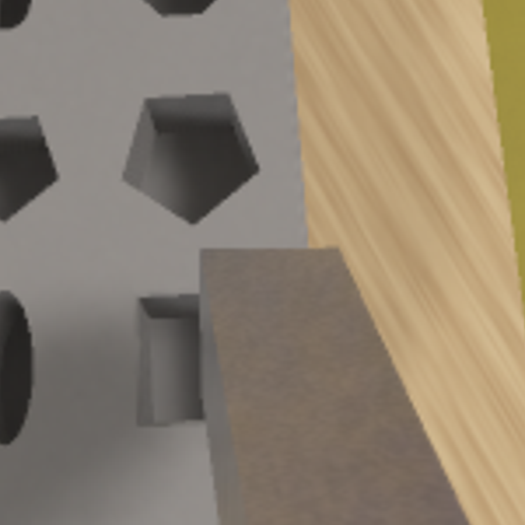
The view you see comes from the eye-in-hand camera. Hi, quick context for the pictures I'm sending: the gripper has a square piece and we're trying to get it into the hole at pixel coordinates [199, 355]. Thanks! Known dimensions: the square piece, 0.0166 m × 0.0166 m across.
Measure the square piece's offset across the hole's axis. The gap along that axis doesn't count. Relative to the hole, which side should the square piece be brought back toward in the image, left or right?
Left
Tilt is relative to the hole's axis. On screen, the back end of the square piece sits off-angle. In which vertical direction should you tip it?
Up
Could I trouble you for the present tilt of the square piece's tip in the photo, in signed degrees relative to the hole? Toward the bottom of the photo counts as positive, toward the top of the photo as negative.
-27°
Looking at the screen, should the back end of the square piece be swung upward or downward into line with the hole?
upward
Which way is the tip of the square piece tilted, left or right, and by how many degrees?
Left, 5 degrees
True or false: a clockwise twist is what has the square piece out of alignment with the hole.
True
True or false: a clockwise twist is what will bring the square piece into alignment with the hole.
False
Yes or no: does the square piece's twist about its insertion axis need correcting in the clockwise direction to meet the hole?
No
